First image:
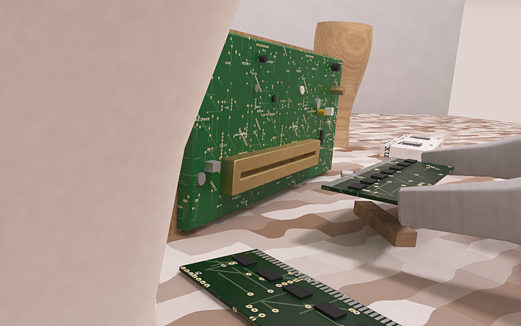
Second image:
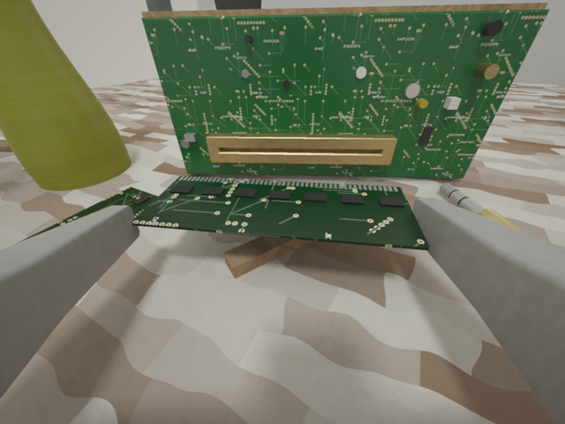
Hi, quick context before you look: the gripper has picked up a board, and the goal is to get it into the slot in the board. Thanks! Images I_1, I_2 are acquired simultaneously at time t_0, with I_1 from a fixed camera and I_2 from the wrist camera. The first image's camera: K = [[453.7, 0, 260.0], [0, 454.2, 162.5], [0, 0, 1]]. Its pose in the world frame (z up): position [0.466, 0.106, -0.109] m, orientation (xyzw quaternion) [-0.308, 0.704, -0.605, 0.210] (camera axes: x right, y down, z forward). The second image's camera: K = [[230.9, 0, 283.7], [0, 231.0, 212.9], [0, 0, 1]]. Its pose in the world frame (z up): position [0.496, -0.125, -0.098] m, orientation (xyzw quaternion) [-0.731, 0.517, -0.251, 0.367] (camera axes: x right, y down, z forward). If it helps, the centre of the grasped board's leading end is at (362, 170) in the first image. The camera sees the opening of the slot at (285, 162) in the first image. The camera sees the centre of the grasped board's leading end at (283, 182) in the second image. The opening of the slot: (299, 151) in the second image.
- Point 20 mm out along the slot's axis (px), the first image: (318, 168)
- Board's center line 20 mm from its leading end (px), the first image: (402, 177)
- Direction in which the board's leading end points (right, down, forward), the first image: [-0.84, -0.16, 0.52]
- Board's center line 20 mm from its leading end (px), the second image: (274, 208)
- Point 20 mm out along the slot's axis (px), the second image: (298, 165)
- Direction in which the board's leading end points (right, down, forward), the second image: [0.15, -0.60, 0.78]
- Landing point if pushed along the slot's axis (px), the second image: (288, 144)
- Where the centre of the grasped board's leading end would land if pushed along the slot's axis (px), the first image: (280, 157)
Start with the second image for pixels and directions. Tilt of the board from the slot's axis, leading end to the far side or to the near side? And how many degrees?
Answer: 0.5° to the near side
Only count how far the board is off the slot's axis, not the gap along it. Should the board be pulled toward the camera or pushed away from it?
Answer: pushed
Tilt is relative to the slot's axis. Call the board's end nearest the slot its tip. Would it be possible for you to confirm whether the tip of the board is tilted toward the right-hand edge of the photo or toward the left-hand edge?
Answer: It is tilted toward the right-hand edge.
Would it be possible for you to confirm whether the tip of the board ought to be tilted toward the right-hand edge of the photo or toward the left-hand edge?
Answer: It ought to be tilted toward the left-hand edge.
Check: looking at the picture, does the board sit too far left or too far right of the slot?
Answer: Too far left
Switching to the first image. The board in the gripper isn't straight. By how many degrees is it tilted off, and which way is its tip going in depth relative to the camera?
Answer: 5.2°, tip away from the camera
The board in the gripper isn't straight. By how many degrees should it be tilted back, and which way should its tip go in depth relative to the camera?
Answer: 5.2°, tip toward the camera
